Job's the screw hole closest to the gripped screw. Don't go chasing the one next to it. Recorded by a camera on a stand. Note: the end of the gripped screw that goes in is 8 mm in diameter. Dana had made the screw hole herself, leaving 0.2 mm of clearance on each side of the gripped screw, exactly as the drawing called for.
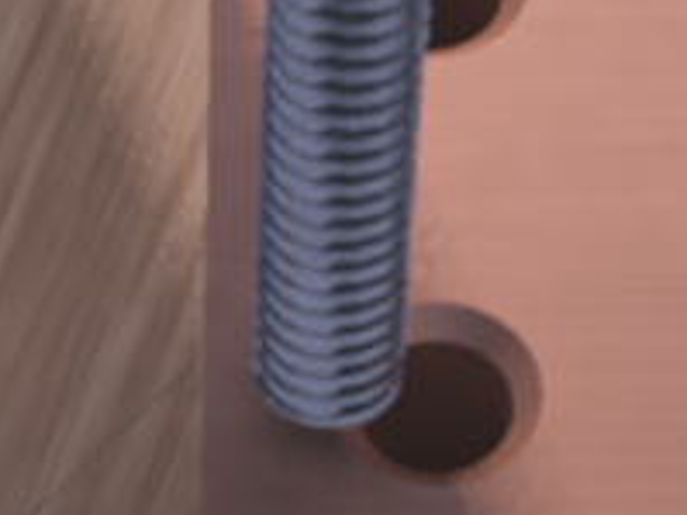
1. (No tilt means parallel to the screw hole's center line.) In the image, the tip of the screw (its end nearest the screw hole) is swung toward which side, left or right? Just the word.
left

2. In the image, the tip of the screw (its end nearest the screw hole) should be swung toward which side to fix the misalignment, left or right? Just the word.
right

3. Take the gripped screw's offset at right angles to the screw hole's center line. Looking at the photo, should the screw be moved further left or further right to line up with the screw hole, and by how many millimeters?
Further right, 5.7 mm

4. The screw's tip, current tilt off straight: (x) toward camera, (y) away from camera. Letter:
x

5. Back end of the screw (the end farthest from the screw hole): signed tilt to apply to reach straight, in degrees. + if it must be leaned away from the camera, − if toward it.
-11°

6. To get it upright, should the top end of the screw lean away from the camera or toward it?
toward
